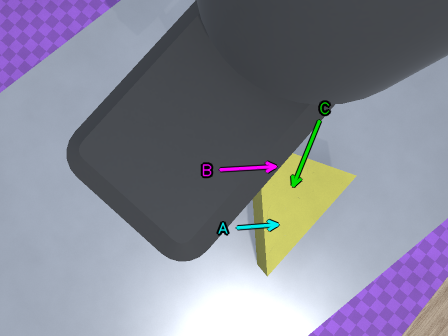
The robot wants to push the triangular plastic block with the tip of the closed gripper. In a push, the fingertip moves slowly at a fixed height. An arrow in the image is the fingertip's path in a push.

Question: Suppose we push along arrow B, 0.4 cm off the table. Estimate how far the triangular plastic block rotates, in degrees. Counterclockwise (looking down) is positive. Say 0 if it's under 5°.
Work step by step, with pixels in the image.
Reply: The push goes from (220, 169) to (275, 166).
In the image, it goes mostly right.
The center of mass is at (286, 196). Projected to the push's height, it's at (281, 196).
The push's line passes above the center of mass.
Pushing right, above the center of mass, turns it clockwise.
Answer: -29
